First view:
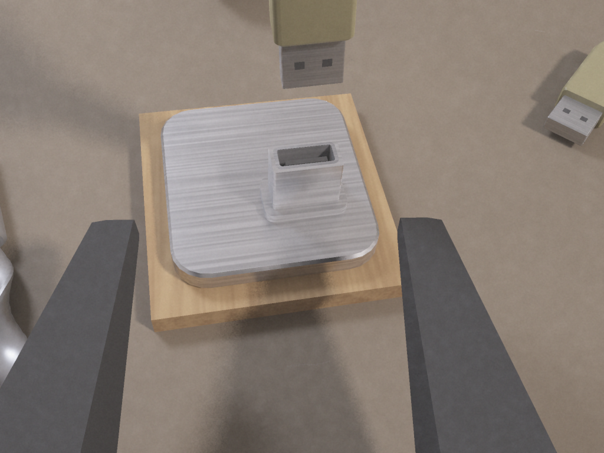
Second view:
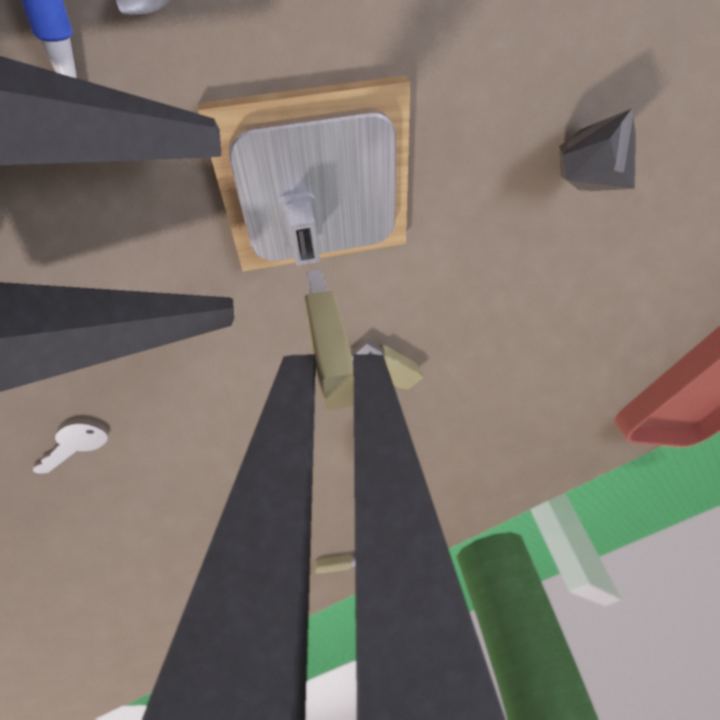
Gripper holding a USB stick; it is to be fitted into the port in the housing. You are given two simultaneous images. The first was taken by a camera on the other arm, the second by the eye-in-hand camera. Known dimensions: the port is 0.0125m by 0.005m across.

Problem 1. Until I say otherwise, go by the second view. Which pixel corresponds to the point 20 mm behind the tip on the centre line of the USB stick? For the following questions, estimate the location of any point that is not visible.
(325, 329)

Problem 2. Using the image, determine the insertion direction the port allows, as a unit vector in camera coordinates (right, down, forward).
[-0.21, -0.73, 0.65]

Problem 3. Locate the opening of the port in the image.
(305, 244)

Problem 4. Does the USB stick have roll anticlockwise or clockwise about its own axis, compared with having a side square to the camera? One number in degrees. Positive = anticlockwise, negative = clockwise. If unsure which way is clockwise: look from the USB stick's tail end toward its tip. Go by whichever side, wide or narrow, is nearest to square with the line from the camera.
-6

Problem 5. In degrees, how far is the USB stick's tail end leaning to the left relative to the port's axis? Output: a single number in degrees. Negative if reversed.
1

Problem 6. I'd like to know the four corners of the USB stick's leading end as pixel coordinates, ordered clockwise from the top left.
(306, 271), (321, 269), (324, 301), (310, 303)

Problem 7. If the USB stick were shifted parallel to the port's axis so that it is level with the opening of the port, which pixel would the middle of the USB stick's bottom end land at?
(305, 244)

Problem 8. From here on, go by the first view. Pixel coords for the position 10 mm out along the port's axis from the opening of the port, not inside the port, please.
(308, 123)

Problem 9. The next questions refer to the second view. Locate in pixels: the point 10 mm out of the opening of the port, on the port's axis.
(310, 262)

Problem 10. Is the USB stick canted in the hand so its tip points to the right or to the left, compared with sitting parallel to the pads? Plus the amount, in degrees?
10° left

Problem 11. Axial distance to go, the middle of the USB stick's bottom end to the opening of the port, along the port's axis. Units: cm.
2.2 cm

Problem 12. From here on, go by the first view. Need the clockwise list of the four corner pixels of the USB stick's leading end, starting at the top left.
(279, 74), (339, 68), (343, 83), (282, 90)

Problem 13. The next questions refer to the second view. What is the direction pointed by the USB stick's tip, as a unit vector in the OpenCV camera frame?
[-0.19, -0.69, 0.69]

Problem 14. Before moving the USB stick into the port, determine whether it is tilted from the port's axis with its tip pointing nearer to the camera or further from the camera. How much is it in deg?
3° further

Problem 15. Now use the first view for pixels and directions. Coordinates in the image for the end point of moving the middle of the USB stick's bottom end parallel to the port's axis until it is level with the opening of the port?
(305, 155)

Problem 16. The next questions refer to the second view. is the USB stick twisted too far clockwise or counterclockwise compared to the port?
clockwise

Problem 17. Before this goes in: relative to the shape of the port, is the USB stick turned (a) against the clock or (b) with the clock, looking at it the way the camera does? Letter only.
b

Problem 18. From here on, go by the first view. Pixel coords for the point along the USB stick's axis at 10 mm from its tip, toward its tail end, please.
(311, 38)

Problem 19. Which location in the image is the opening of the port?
(305, 155)

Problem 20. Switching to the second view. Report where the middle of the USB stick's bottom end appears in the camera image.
(315, 286)

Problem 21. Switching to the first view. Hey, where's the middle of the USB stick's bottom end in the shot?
(311, 79)

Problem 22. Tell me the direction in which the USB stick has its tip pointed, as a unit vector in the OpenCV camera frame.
[0.01, 0.57, 0.82]

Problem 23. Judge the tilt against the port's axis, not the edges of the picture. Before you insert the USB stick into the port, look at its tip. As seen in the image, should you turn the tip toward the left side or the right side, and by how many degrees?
The left side, 3 degrees
